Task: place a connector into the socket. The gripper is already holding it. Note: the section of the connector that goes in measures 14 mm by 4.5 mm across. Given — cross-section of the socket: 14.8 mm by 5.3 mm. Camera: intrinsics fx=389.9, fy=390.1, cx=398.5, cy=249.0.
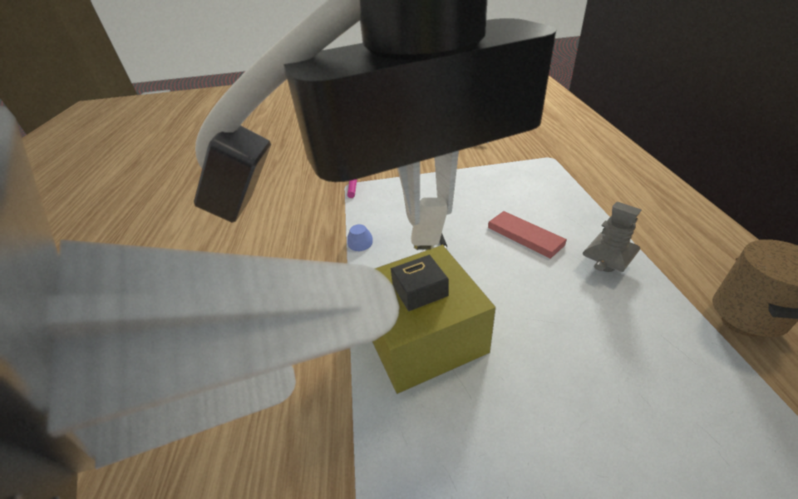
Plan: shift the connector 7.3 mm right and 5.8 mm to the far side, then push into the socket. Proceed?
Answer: Not yet. That move goes the wrong way. Tilt the connector's rear end 8° left and 17° to the far side, pivoting on its tip. Turn it 20° counterclockwise, as seen from its rear end. Move the connector 7.3 mm left and 5.8 mm to the far side. Then guide it straight in.
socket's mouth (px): x=414, y=268
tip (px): x=423, y=247
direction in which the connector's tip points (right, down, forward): [-0.07, 0.54, 0.84]
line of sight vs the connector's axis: 34°
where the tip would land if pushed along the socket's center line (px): x=424, y=273
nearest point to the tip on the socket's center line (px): x=412, y=242
